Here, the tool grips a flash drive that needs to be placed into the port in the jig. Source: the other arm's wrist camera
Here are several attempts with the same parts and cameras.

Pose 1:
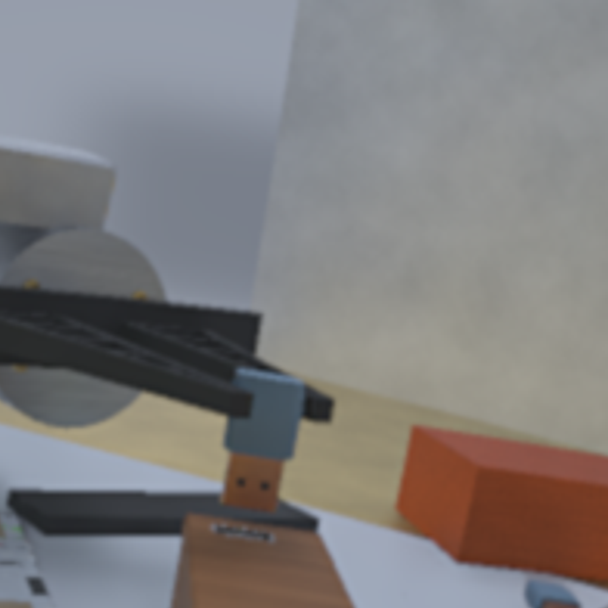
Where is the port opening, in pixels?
[242, 532]

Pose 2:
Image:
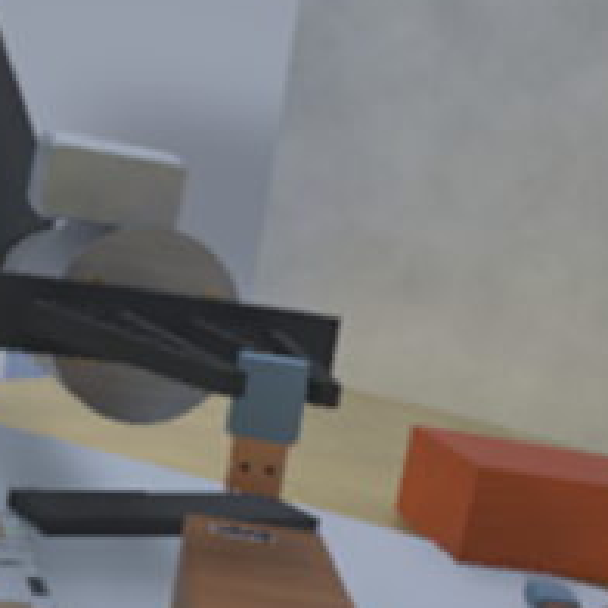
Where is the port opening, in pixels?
[242, 532]

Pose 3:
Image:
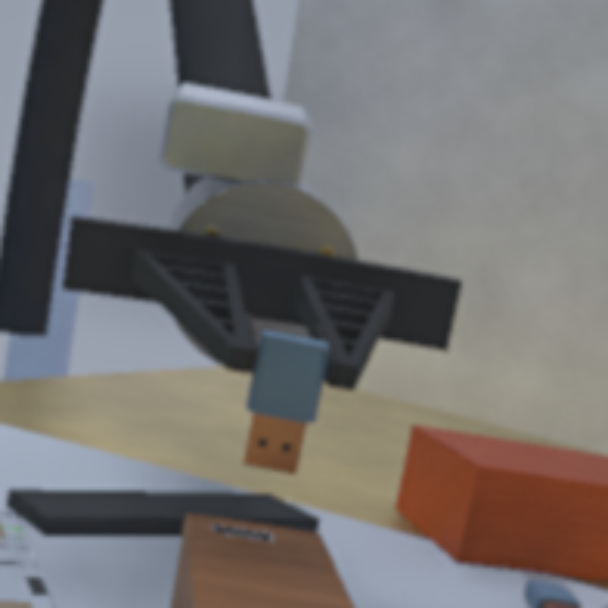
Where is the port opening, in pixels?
[242, 532]

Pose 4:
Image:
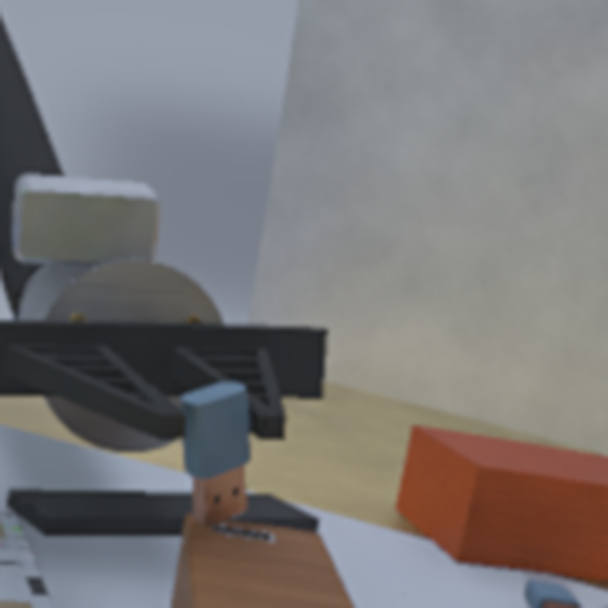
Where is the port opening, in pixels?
[242, 532]

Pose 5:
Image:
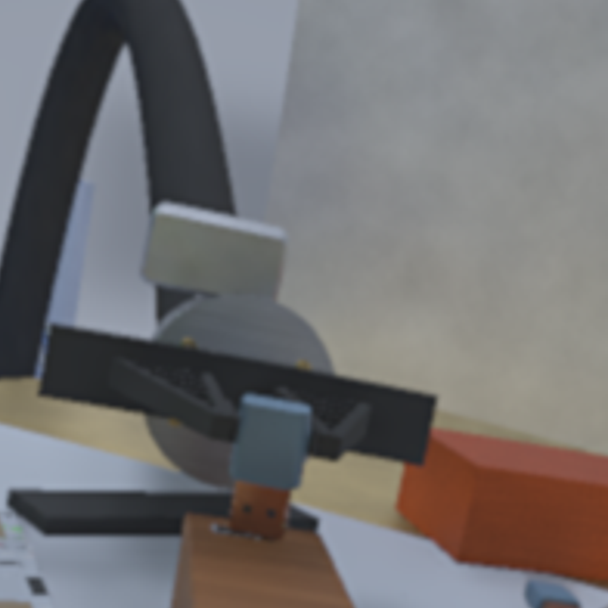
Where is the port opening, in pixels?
[242, 532]

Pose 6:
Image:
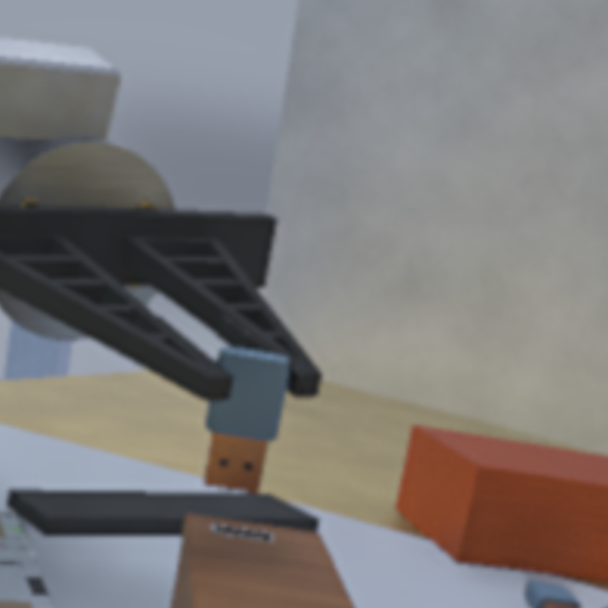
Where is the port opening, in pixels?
[242, 532]

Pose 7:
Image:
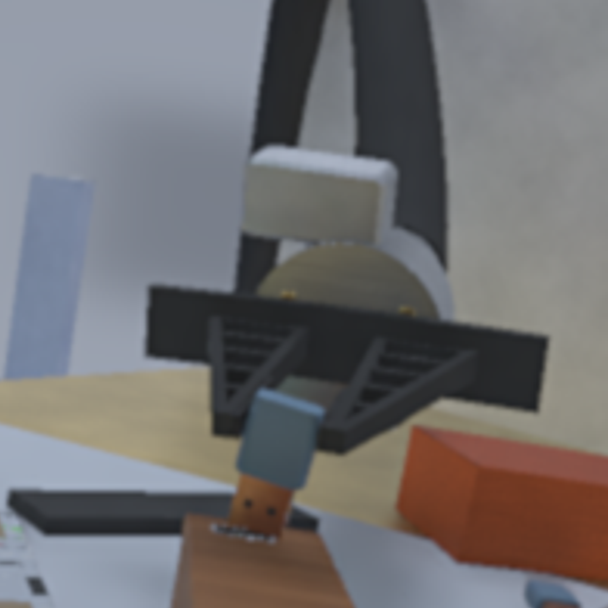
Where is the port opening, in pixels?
[242, 532]

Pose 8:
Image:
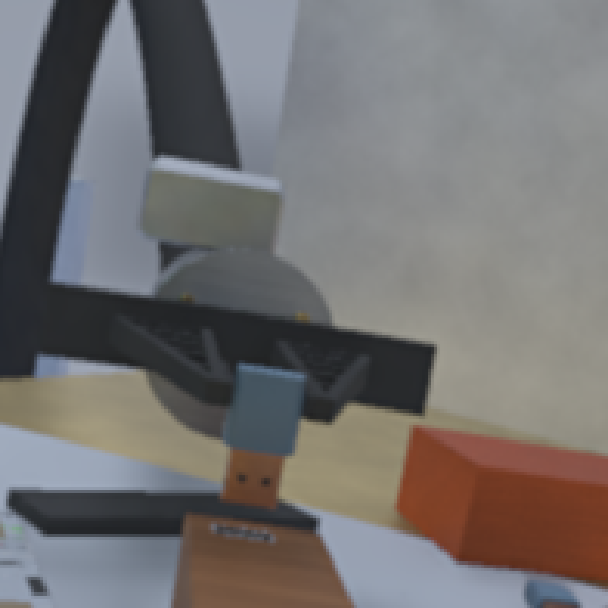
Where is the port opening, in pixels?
[242, 532]
